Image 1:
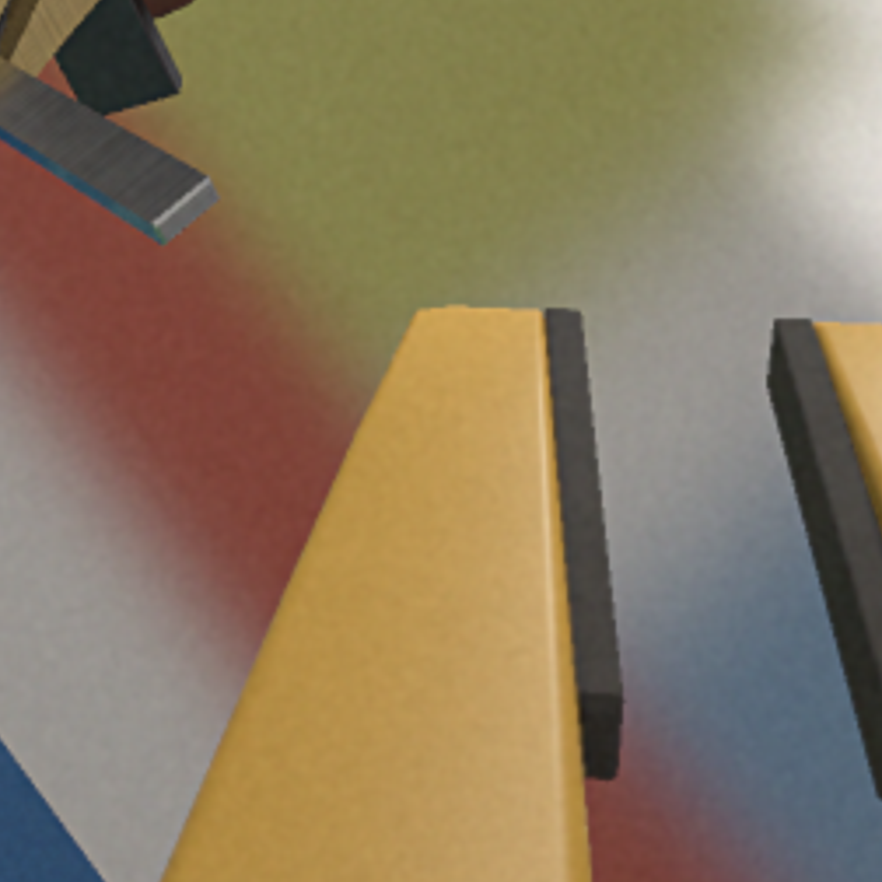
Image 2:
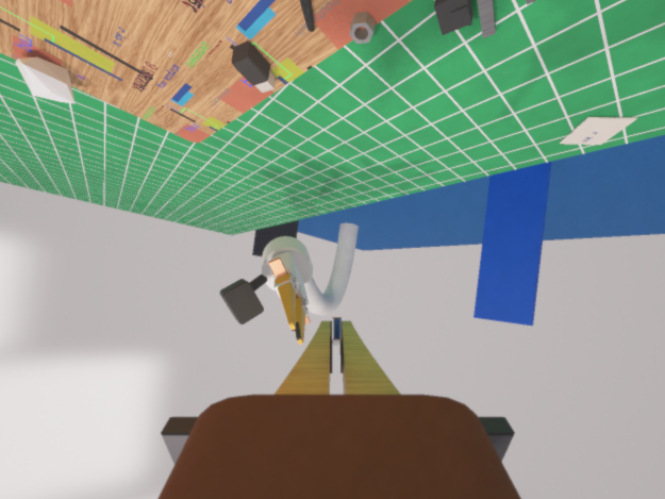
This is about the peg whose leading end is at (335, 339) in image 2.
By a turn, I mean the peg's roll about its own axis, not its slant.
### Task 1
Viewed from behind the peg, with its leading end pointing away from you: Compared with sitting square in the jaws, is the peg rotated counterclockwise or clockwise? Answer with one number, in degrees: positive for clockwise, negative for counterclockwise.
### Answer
0

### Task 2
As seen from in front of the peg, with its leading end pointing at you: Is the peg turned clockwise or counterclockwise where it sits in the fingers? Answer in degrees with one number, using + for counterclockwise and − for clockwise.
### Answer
0

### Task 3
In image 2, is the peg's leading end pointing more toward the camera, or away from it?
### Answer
away
